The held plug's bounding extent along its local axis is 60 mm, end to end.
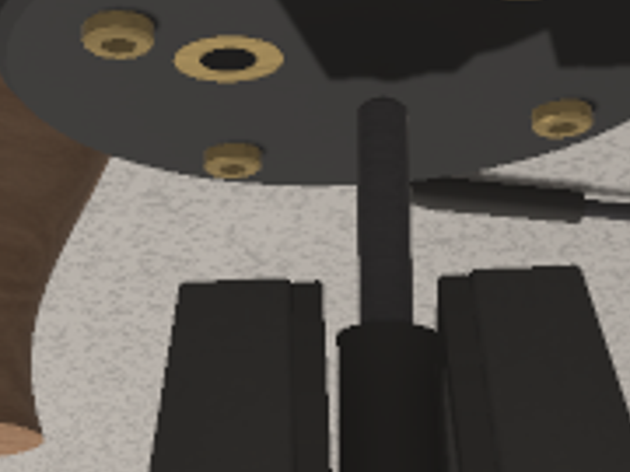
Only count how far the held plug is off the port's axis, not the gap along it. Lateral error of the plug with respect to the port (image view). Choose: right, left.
Right

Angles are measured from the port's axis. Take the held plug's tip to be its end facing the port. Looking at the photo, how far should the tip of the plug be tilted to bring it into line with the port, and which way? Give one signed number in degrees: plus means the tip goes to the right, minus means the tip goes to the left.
-2°

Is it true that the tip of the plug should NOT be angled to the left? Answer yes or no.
no

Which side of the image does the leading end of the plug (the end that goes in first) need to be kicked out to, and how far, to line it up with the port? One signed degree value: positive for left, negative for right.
2°

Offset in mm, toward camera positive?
-5 mm
